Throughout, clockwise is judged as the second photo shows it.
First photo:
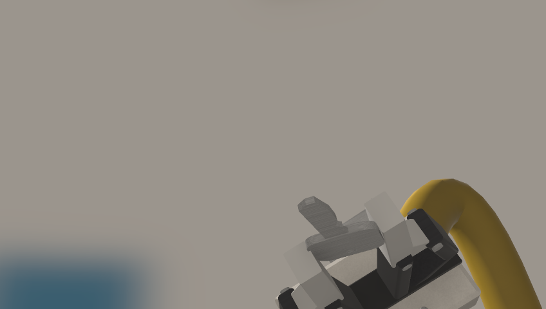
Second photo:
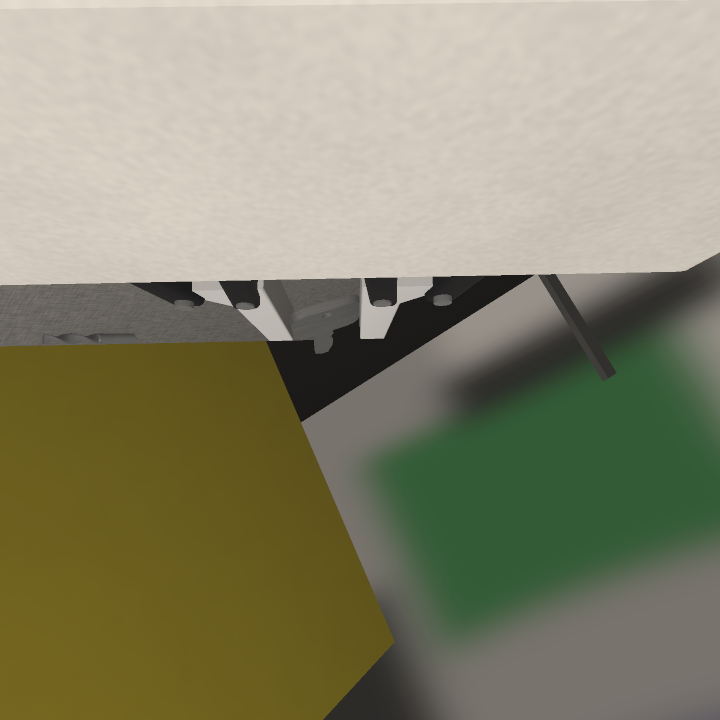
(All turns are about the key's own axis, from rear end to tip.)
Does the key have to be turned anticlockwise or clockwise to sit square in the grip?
clockwise
